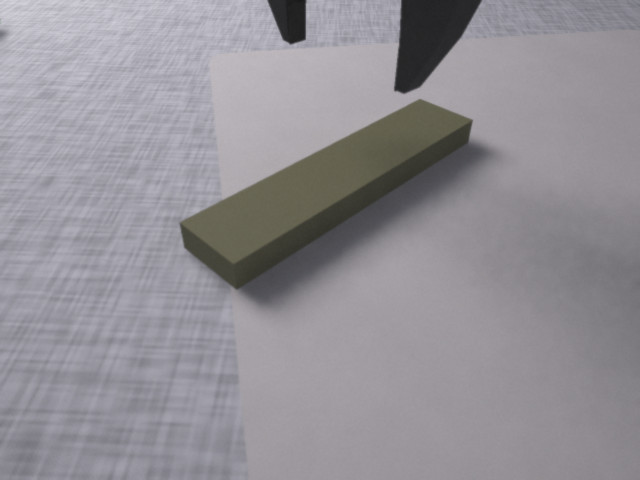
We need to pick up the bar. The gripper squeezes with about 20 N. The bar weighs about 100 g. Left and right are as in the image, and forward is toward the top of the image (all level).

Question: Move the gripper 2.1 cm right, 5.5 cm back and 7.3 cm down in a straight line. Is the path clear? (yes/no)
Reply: no
